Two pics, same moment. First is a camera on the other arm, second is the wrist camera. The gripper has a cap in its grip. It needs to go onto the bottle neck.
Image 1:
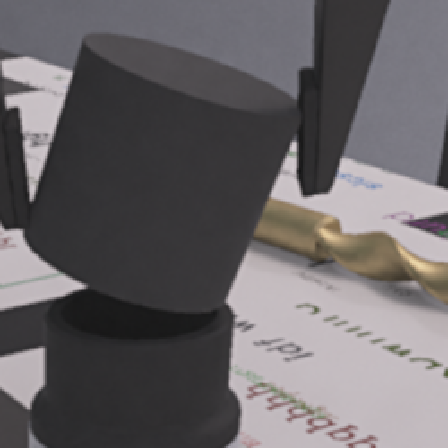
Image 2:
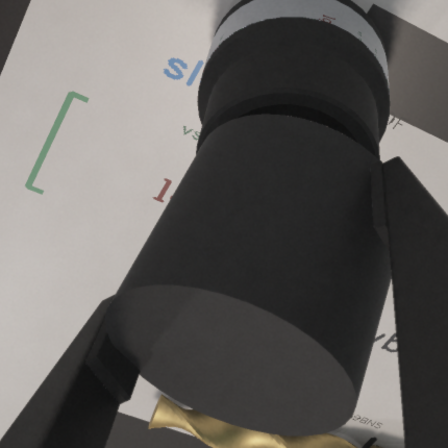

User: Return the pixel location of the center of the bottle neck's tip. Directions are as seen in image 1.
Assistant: (138, 311)
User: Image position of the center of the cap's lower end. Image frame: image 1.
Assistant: (124, 264)
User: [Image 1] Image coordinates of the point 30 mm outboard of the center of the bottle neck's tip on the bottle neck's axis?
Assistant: (145, 131)
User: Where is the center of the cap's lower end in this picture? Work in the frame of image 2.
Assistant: (300, 194)
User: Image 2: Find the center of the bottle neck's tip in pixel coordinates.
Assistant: (287, 166)
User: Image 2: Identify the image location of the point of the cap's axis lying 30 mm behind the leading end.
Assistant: (233, 354)
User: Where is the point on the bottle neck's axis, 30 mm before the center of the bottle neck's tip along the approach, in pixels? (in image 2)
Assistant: (274, 298)
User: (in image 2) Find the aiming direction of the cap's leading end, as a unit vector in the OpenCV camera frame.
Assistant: [0.26, -0.63, 0.73]
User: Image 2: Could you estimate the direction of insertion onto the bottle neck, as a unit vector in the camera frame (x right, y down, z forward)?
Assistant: [-0.01, -0.53, 0.85]
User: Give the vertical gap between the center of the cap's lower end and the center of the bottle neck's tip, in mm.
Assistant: 8 mm
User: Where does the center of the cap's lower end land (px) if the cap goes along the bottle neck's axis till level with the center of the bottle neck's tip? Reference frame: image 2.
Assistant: (303, 164)
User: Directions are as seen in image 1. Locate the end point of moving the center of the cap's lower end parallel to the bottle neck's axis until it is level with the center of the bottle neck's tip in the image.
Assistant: (122, 309)
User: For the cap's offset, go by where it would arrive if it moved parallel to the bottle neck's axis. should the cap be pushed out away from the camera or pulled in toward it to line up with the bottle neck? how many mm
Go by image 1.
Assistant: pulled in toward the camera, 1 mm
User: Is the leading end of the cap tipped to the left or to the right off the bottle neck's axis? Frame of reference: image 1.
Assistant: left
